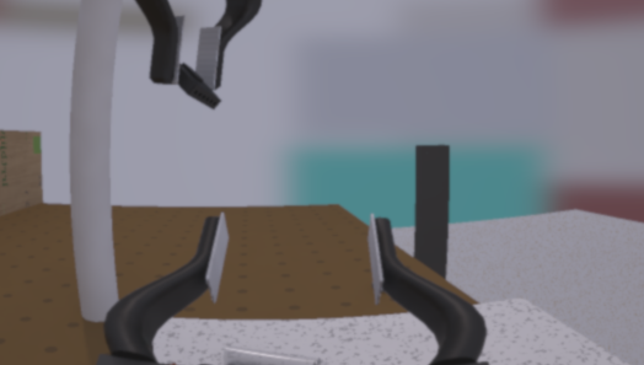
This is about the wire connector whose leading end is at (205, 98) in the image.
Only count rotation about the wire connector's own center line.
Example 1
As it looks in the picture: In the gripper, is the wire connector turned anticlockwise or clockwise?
Clockwise
